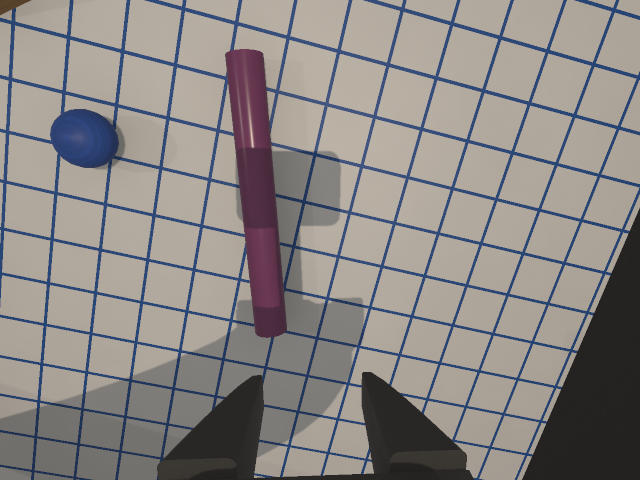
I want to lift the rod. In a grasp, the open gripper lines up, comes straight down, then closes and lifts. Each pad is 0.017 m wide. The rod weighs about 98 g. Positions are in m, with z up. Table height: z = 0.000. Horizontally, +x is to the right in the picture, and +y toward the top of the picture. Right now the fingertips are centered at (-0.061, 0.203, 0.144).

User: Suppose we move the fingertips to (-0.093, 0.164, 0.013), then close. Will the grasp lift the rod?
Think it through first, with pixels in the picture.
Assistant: Open fingertips: (245, 331) and (298, 330)
Their height above the table: 0.013 m
Way in: clear.
The fingers overlap it by 0.013 m from their tips.
Width at the pads: 0.025 m
Once gripped, the pads press on it head-on.
Weight: about 98 g
Center of mass: (259, 204), 0.101 m horizontally from the middle of where it's gripped
The pads can hold that.
Answer: Yes.

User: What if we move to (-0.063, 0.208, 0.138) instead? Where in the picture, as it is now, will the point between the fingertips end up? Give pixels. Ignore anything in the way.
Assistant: (307, 372)

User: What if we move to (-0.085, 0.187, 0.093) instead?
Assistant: (270, 360)
